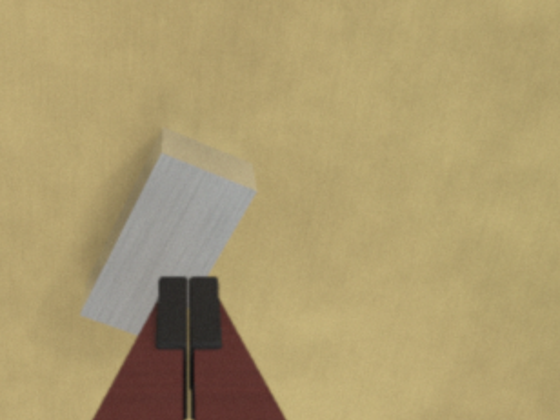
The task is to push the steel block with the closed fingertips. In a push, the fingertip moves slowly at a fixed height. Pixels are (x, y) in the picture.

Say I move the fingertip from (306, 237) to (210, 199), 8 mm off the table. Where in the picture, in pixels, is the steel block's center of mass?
(165, 240)

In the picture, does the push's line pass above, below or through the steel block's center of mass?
Above it

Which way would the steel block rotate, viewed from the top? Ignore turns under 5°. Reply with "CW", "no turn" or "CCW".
CCW
